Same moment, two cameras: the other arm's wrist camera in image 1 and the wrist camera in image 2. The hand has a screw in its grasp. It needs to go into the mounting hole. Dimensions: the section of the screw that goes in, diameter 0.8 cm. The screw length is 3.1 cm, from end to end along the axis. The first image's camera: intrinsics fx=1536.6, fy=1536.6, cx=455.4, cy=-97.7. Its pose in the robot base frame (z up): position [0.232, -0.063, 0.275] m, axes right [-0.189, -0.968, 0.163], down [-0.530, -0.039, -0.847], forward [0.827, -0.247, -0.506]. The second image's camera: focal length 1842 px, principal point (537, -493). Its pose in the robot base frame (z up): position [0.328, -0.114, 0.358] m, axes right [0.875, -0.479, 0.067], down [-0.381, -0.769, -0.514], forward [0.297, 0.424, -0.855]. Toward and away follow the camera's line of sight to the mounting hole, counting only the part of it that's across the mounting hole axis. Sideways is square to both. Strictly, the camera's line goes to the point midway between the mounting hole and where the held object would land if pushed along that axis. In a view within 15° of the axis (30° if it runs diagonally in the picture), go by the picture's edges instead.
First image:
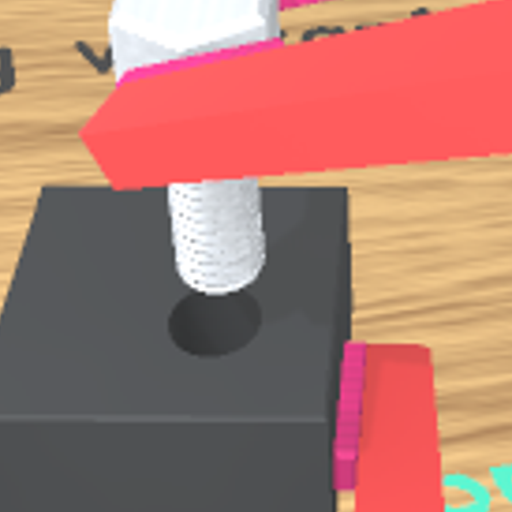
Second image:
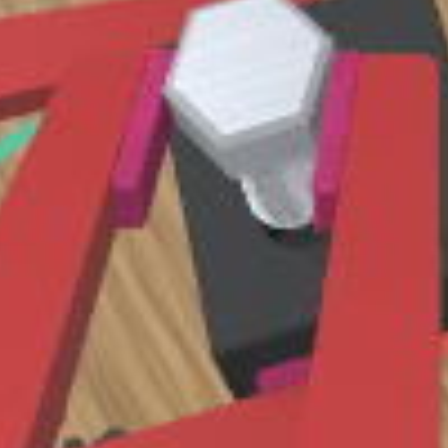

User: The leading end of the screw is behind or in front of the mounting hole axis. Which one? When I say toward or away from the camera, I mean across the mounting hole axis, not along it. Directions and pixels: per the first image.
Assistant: in front

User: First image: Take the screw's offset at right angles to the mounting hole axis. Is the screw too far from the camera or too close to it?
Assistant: Too close to the camera, by 1 mm.
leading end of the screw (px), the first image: (221, 263)
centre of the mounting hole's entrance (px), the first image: (215, 320)
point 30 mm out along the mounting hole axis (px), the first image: (188, 70)
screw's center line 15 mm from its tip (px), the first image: (208, 138)
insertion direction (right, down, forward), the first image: [-0.01, 0.84, 0.54]
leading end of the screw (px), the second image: (289, 188)
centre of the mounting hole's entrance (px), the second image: (300, 203)
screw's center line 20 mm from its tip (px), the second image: (263, 110)
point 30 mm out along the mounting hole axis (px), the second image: (262, 87)
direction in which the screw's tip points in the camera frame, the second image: [0.01, 0.63, 0.78]
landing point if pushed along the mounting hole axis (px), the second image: (298, 216)
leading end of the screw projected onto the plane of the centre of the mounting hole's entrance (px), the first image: (227, 324)
